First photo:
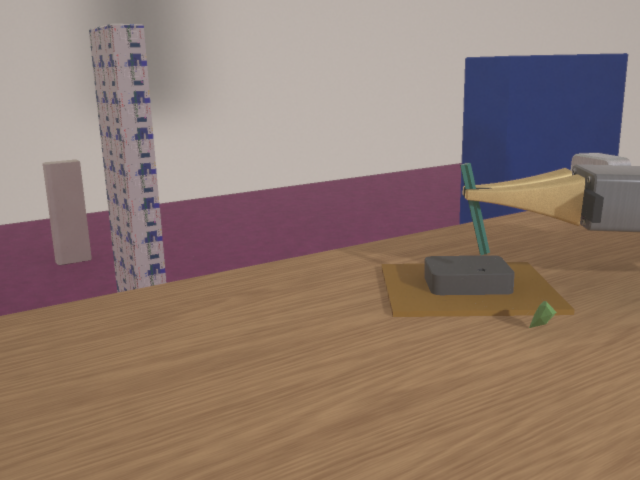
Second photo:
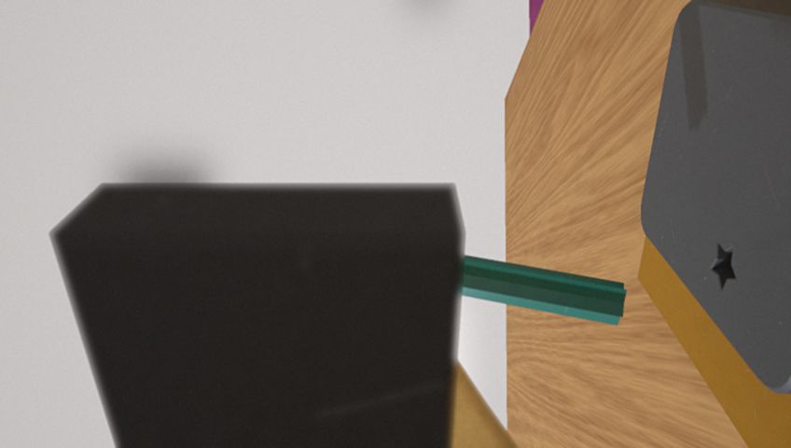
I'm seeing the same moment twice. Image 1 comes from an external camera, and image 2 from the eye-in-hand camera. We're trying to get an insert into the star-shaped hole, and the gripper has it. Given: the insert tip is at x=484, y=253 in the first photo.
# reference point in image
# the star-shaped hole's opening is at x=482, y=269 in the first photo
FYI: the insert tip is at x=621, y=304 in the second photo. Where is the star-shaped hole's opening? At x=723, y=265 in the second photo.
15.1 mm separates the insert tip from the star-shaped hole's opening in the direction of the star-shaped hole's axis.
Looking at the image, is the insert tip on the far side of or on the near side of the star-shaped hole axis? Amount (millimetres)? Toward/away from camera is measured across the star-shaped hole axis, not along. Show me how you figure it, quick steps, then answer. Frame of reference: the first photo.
The first photo: tip at x=484, y=253, star-shaped hole at x=482, y=269
The second photo: tip at x=621, y=304, star-shaped hole at x=723, y=265
Let g be the gap along the axis, d the offset away from the first photo's camera, and s the offset to the right in the first photo
s ≈ 1.3 mm
In the first photo it looks 12.0 mm out along the axis: 0.95 g + 0.3 d = 12.0
In the second photo it looks 7.0 mm across the axis (down is positive): -0.75 d + 0.66 s = 7.0
Solving: g = 15.2 mm, d = -8.2 mm
So: near side, 8.2 mm

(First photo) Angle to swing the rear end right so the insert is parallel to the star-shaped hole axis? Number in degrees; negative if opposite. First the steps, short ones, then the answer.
Tip at x=484, y=253
50 mm back along its center line: x=470, y=188
If it were straight, that would be at x=487, y=187
The difference has a component of 17.2 px left
At about 1.42 px/mm, that's 17.2 / 1.42 = 12.1 mm
Its rear end leans asin(12.1 / 50) = 14° that way, so its tip points right
So: 14

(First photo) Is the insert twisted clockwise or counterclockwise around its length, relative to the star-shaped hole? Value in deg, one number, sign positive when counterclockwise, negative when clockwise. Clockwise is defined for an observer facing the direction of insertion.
-3

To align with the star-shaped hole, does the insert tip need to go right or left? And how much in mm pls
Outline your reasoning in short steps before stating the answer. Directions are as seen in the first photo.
Tip at x=484, y=253, star-shaped hole at x=482, y=269
Gap along the axis ≈ 15.1 mm
Pushed straight in, it lands at x=483, y=273
Its miss has a component of 1.7 px right
Scale that way ≈ 1.37 px/mm
Offset = 1.7 / 1.37 = 1.2 mm
So: left, 1.2 mm
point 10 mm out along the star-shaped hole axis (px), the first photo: x=482, y=257
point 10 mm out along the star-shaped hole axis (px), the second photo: x=662, y=264
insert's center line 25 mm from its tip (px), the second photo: x=479, y=277
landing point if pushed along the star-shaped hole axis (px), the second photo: x=710, y=305
